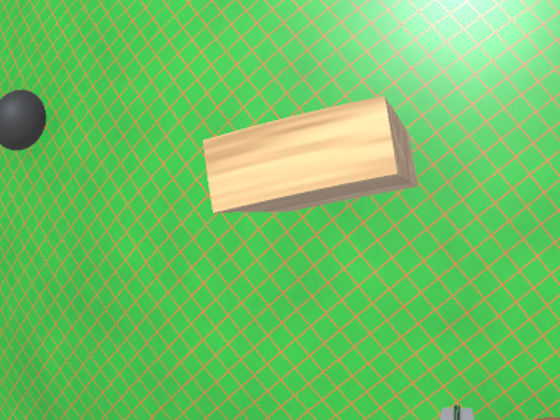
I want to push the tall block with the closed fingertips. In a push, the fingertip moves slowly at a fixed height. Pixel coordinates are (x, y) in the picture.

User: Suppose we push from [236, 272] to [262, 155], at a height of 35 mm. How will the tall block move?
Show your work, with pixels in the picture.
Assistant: In the picture, it goes mostly up.
The center of mass is at [325, 165]. Projected to the push's height, it's at [330, 167].
The push's line passes left of the center of mass.
Pushing up, left of the center of mass, turns it clockwise.
Answer: It slides, and turns clockwise by about 30° (seen from above).
